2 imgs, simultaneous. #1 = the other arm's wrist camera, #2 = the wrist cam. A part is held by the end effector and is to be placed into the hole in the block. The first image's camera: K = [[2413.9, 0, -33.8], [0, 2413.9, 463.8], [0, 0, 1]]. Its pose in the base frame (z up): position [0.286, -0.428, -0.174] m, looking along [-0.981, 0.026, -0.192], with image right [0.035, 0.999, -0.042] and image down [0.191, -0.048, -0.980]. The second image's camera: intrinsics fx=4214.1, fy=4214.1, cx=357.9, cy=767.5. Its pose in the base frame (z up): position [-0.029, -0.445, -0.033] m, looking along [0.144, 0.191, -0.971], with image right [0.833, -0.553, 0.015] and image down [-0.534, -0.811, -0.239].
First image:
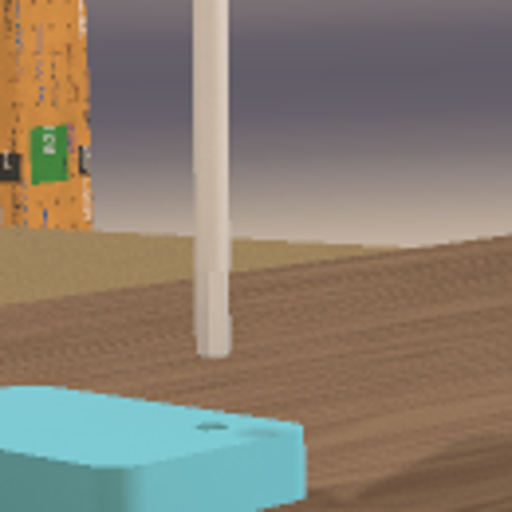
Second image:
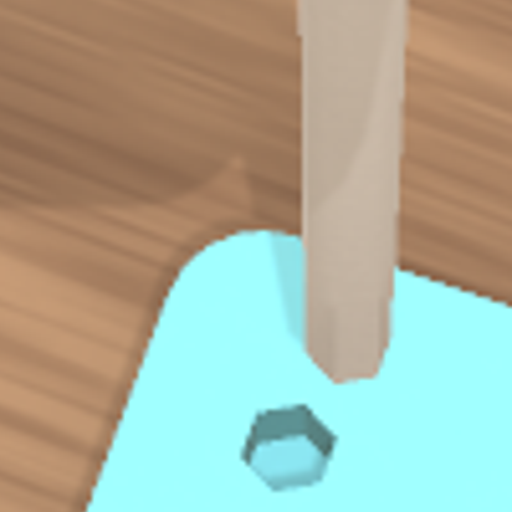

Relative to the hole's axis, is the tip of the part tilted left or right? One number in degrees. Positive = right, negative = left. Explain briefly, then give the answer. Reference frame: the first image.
Tip at [212, 356]
30 mm back along its center line: [210, 95]
If it were straight, that would be at [207, 95]
The difference has a component of 3.9 px right
At about 8.83 px/mm, that's 3.9 / 8.83 = 0.4 mm
Its upper end leans asin(0.4 / 30) = 1° that way, so its tip points left
=> -1
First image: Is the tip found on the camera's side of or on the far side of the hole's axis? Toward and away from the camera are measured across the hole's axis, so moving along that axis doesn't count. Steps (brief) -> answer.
The first image: tip at [212, 356], hole at [210, 426]
The second image: tip at [348, 347], hole at [288, 447]
Let g be the gap along the axis, d the offset away from the first image's camera, and s the offset to the right in the first image
s ≈ 0.5 mm
In the first image it looks 8.2 mm out along the axis: 0.98 g + 0.18 d = 8.2
In the second image it looks 2.8 mm across the axis (right is positive): -0.9 d - 0.43 s = 2.8
Solving: g = 9.0 mm, d = -3.4 mm
=> camera's side
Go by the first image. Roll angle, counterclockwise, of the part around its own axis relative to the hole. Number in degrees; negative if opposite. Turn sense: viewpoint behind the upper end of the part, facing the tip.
0
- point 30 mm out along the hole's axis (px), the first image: [204, 172]
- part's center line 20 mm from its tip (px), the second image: [351, 179]
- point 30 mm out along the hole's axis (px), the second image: [287, 219]
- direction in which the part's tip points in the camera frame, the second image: [-0.01, 0.25, 0.97]
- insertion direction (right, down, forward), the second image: [-0.01, 0.24, 0.97]
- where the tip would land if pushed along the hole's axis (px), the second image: [345, 410]
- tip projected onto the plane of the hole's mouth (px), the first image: [214, 431]
